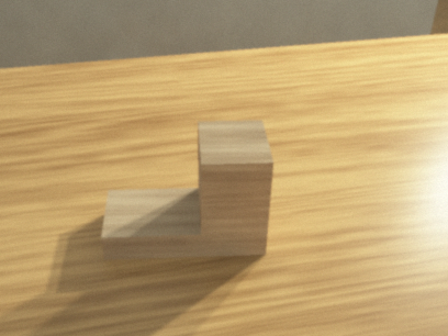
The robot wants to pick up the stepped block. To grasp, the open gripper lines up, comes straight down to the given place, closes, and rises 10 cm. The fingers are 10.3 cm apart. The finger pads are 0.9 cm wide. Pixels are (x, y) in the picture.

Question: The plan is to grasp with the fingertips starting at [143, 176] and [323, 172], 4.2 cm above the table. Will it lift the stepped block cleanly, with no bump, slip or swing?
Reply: Yes
